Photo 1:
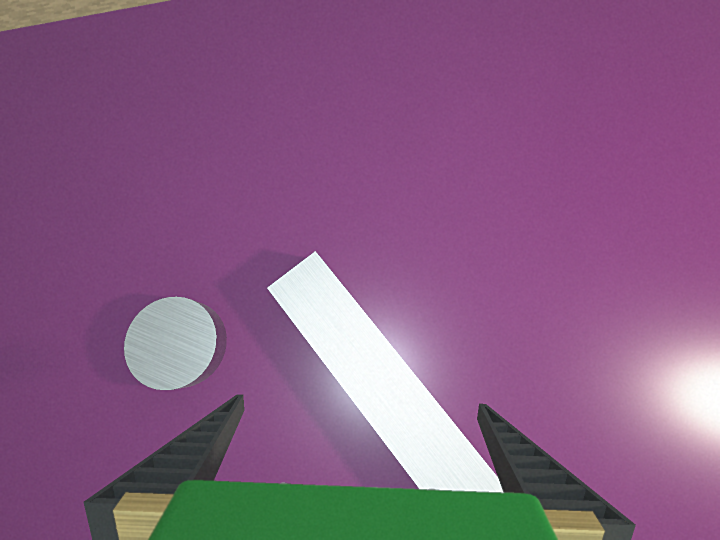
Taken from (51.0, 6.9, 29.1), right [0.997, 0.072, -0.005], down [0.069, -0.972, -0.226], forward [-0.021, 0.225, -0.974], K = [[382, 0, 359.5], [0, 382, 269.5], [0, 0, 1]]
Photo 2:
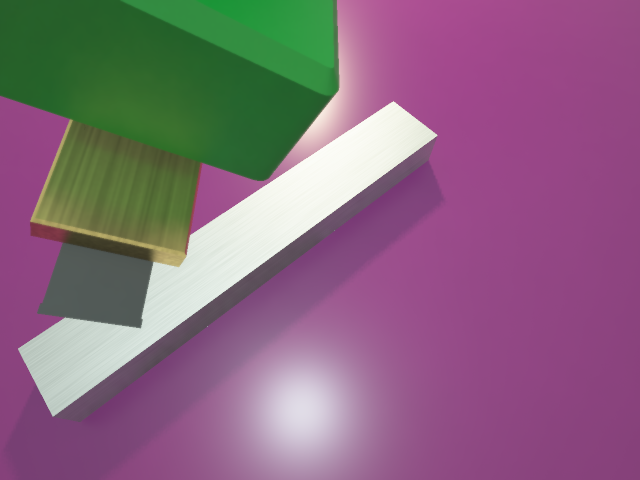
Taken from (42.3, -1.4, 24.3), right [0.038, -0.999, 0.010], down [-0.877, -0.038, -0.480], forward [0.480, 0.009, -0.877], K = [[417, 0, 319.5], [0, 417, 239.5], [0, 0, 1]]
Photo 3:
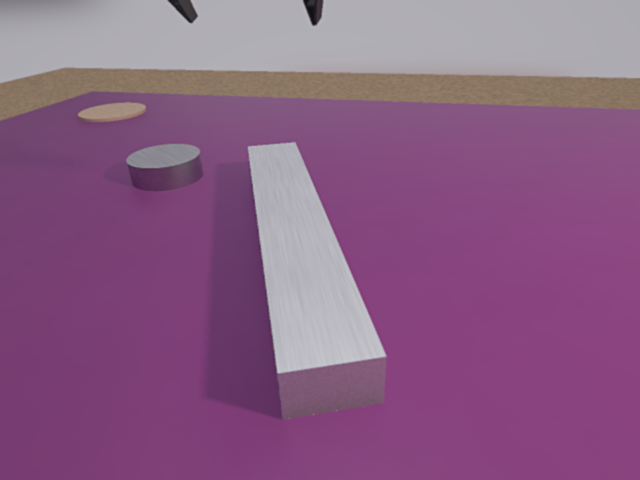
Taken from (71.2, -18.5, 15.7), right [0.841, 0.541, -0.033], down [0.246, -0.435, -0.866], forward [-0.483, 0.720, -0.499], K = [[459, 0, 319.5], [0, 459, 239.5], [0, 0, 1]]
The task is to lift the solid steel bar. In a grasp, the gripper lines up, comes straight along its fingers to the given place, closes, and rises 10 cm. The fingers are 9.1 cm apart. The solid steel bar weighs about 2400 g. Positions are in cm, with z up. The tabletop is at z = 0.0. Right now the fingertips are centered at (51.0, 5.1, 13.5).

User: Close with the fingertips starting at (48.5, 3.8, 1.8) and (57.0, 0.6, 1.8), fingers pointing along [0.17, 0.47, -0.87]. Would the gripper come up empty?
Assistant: Yes
